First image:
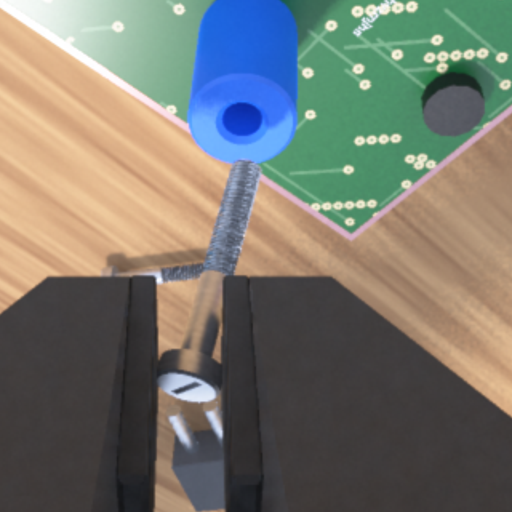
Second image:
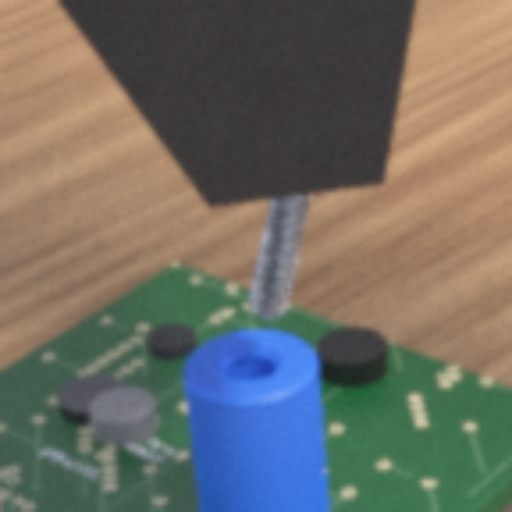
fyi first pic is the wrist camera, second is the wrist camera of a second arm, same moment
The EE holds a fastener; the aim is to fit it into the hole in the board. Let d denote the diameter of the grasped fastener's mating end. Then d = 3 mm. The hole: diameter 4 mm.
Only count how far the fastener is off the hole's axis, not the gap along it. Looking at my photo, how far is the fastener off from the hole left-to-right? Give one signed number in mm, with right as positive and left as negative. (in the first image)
+1 mm
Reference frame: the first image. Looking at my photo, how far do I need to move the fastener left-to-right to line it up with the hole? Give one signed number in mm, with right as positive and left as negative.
-1 mm
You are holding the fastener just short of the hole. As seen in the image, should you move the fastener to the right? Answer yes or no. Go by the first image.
No
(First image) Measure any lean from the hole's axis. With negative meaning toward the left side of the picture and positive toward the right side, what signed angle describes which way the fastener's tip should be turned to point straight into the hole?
-10°
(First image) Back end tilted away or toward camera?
away
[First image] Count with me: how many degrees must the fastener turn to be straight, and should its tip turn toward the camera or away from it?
15 degrees, away from the camera.
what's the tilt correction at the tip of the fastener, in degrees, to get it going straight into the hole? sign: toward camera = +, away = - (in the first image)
-15°
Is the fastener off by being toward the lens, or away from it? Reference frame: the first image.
Away from the lens, 2 mm.
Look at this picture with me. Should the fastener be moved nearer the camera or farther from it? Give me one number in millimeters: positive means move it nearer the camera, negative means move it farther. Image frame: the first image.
+2 mm
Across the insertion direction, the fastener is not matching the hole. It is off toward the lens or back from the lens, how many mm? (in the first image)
Back from the lens, 2 mm.
